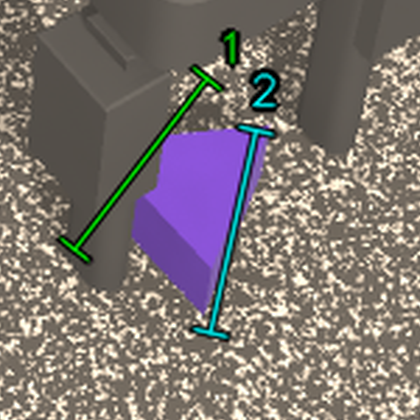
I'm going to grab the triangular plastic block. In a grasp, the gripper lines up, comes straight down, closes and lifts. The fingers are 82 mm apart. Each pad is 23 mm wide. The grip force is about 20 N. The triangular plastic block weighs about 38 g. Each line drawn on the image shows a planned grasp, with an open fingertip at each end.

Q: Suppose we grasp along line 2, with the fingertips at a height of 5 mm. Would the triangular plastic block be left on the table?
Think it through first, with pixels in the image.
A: Open fingertips: (210, 332) and (256, 130)
Way in: clear.
The fingers overlap it by 22 mm from their tips.
Width at the pads: 59 mm
Once gripped, the pads press on it head-on.
Weight: about 38 g
Center of mass: (188, 202), 14 mm horizontally from the middle of where it's gripped
The pads can hold that.
Answer: No
